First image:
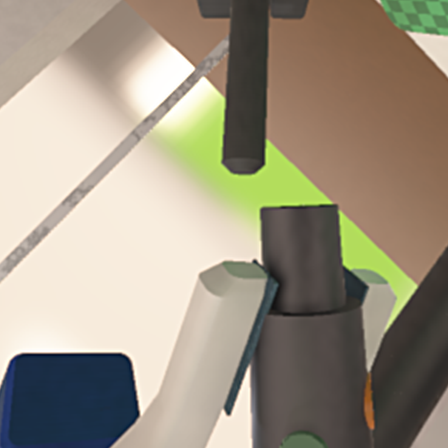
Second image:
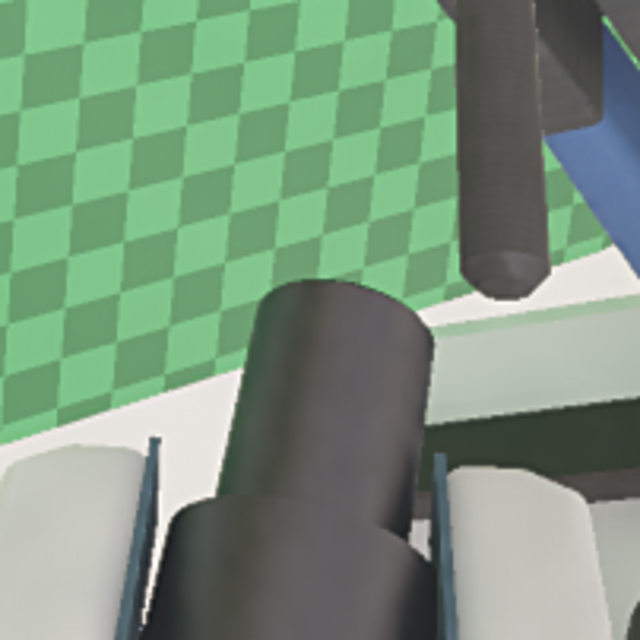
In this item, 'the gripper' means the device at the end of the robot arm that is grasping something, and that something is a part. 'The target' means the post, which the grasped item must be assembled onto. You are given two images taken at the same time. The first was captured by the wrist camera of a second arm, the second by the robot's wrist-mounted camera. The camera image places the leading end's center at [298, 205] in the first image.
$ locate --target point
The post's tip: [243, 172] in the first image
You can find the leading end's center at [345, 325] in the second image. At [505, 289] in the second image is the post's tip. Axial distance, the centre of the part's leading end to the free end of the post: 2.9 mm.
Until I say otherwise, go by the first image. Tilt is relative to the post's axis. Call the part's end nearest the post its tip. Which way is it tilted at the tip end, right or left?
left

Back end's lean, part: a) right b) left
a

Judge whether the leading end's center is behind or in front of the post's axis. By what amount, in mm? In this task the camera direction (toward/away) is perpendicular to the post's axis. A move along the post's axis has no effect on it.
Behind, 6.4 mm

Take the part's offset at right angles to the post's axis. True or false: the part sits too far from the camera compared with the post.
True

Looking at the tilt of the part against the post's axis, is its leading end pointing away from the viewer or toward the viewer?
Toward

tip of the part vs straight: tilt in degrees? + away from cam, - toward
-9°
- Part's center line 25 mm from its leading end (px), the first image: [309, 407]
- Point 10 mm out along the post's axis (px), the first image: [239, 254]
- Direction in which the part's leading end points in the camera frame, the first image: [-0.04, -0.98, 0.20]
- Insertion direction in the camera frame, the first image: [0.03, -0.93, 0.36]
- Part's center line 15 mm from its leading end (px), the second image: [294, 612]
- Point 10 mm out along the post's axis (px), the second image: [513, 473]
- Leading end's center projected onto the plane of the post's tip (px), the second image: [347, 275]
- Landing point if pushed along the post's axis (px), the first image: [298, 184]

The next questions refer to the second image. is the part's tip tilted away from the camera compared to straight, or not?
yes
